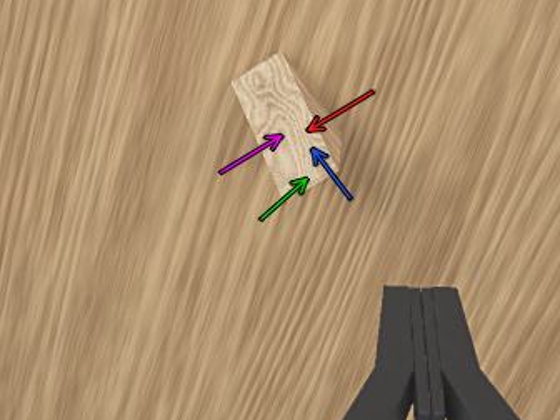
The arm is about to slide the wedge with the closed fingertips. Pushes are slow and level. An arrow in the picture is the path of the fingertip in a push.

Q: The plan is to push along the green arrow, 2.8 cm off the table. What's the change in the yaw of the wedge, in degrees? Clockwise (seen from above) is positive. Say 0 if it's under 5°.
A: -24
